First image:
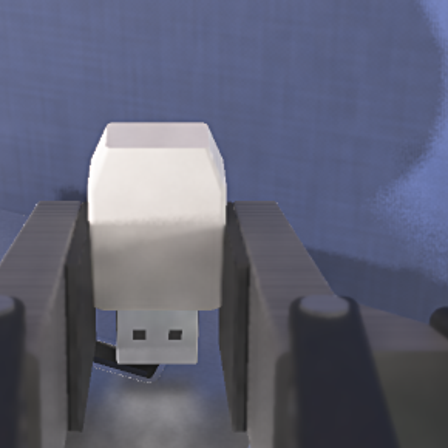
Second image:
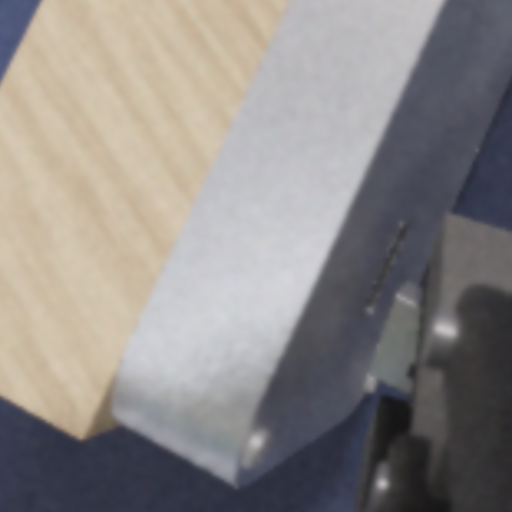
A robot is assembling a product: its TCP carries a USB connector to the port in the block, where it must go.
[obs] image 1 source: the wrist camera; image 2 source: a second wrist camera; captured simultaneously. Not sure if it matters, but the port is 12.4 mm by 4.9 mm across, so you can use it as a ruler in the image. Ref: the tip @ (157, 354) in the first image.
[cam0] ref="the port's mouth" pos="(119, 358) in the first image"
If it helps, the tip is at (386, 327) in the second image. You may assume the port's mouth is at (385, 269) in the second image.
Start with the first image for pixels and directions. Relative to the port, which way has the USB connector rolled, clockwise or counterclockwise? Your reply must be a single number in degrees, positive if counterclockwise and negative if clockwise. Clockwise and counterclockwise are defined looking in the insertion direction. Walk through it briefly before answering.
Across its tip, its midline runs from (117, 354) to (196, 354)
Matched to the port, that would run from (120, 344) to (194, 364)
So it's rolled about 22° counterclockwise
So: 22

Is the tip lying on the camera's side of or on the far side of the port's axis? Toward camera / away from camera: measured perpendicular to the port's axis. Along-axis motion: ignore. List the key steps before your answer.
The first image: tip at (157, 354), port at (119, 358)
The second image: tip at (386, 327), port at (385, 269)
Let g be the gap along the axis, d the offset away from the first image's camera, and s the offset to the right in the first image
s ≈ 5.7 mm
In the first image it looks 0.5 mm out along the axis: 0.75 g + 0.66 d - 0.02 s = 0.5
In the second image it looks 3.3 mm out along the axis: 0.98 g + 0.16 d + 0.09 s = 3.3
Solving: g = 3.3 mm, d = -2.8 mm
So: Camera's side

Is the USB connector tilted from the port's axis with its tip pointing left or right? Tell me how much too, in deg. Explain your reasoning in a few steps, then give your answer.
Tip at (157, 354)
30 mm back along its center line: (157, 185)
If it were straight, that would be at (160, 184)
The difference has a component of 3.4 px left
At about 7.33 px/mm, that's 3.4 / 7.33 = 0.5 mm
Its rear end leans asin(0.5 / 30) = 1° that way, so its tip points right
So: 1° right

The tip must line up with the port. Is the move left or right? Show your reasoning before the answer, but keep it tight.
Tip at (157, 354), port at (119, 358)
Gap along the axis ≈ 3.2 mm
Pushed straight in, it lands at (156, 371)
Its miss has a component of 37.1 px right
Scale that way ≈ 6.5 px/mm
Offset = 37.1 / 6.5 = 5.7 mm
So: Left
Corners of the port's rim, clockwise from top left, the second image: (402, 224), (409, 224), (369, 312), (360, 316)
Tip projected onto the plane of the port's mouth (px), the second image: (364, 315)
